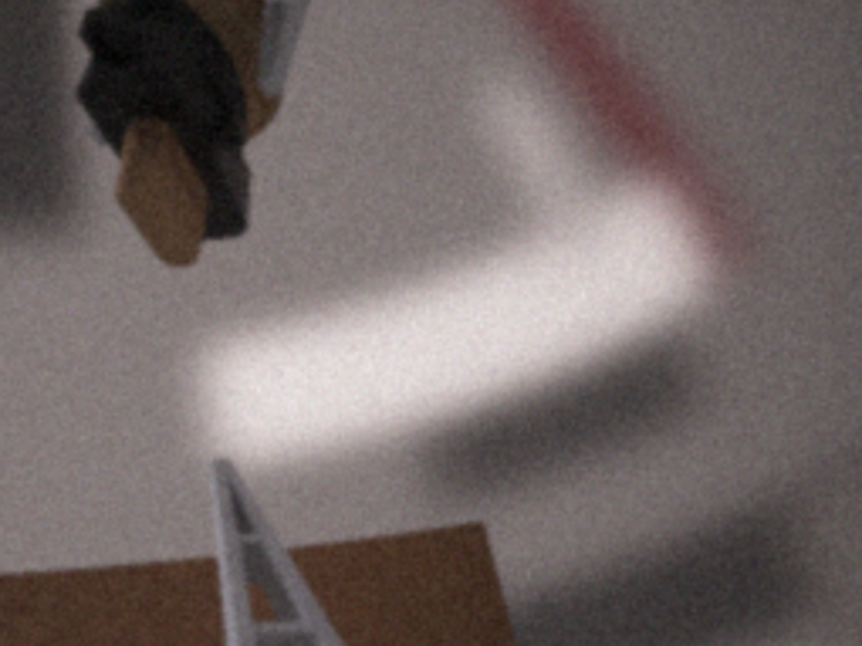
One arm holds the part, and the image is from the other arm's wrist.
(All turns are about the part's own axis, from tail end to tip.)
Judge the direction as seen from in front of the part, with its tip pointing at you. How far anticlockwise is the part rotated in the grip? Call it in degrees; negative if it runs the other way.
-7.9
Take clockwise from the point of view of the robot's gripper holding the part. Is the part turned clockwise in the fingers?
No
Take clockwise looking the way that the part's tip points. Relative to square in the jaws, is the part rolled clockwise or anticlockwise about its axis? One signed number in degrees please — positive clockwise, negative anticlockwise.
-7.9
